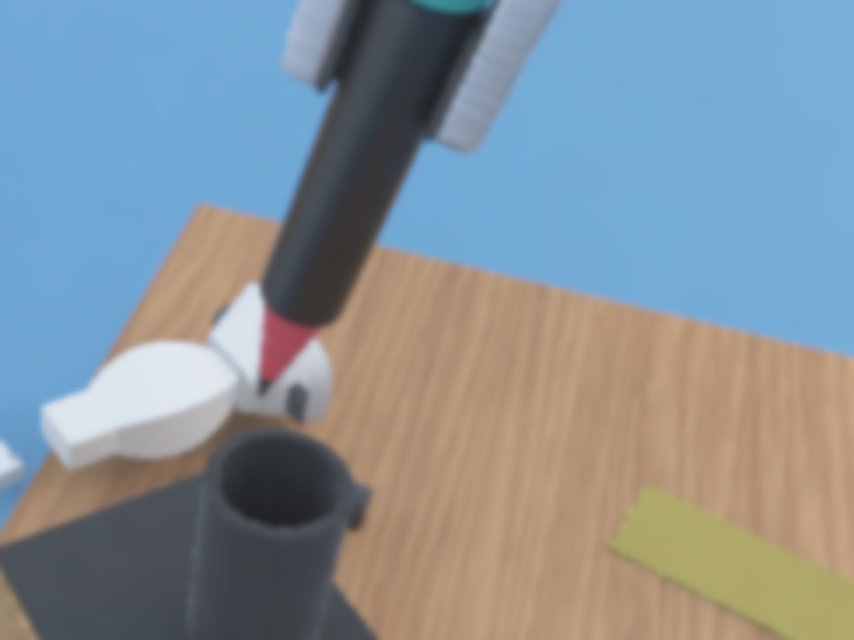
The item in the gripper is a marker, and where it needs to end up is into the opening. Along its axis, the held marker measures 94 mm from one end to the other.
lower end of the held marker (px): [260, 393]
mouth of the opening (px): [279, 479]
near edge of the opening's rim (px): [272, 525]
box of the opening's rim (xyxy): [218, 436, 341, 526]
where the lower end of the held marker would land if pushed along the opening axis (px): [253, 436]
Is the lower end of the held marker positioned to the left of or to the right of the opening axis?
left
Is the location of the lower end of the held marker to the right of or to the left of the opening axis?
left
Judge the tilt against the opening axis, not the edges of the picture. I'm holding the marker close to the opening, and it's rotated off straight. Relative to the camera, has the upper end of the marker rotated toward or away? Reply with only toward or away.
toward
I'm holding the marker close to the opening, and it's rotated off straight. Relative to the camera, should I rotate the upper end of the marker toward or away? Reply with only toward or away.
away
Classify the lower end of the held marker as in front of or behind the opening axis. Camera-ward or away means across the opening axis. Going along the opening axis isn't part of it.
behind
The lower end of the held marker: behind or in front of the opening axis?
behind
